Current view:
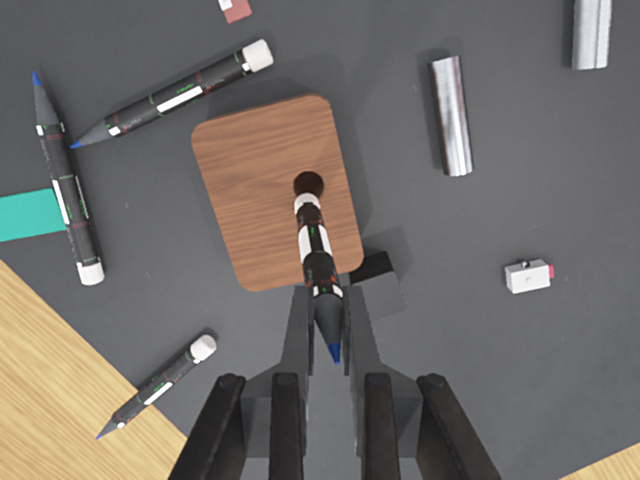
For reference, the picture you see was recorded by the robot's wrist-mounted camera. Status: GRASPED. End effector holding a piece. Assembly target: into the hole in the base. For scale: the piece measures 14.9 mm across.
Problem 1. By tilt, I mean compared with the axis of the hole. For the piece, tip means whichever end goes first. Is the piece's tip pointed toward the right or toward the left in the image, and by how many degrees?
Toward the left, 6°

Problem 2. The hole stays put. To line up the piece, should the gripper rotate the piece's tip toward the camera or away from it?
Rotate the tip 4° away from the camera.

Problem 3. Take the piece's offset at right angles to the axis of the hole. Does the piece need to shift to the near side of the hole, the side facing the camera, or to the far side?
near
